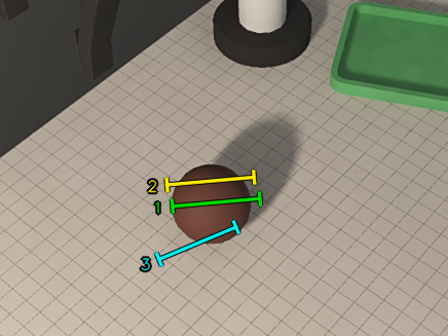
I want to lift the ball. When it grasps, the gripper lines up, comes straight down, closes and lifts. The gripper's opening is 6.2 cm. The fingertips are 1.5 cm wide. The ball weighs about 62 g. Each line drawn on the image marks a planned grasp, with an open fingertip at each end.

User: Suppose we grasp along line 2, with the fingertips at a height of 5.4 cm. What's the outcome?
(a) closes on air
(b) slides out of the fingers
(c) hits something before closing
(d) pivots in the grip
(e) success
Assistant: b
